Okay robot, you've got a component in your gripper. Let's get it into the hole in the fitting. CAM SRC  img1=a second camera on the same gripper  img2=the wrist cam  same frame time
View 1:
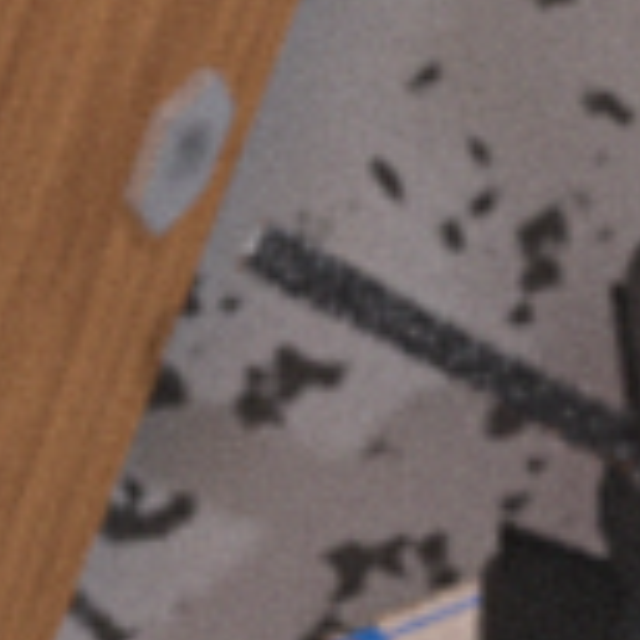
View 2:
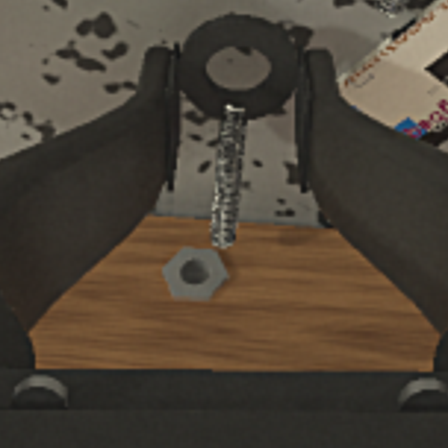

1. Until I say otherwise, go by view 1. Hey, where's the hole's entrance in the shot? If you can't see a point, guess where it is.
(189,156)

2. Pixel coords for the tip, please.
(253,244)

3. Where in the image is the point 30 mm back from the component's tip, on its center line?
(611,437)

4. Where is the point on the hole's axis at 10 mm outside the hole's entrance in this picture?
(311,214)

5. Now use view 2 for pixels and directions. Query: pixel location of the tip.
(222,239)

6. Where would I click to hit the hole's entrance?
(195,271)

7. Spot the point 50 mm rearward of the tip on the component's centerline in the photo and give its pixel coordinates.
(242,22)

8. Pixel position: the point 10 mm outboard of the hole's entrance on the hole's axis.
(193,238)

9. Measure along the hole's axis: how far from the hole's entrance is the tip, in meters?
0.0057 m

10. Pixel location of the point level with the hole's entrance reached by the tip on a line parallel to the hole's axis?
(223,258)

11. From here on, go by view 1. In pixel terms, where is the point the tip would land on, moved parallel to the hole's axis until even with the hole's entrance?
(187,212)

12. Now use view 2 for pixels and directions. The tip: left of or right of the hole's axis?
Right

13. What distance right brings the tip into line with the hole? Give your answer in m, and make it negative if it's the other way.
-0.0056

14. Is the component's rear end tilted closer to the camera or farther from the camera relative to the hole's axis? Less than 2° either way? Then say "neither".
Farther

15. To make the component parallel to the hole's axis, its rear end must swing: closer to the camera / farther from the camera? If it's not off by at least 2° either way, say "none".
Closer

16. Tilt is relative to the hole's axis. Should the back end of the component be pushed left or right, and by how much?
Left, 5°

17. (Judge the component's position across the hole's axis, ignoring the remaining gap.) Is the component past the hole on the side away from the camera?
Yes
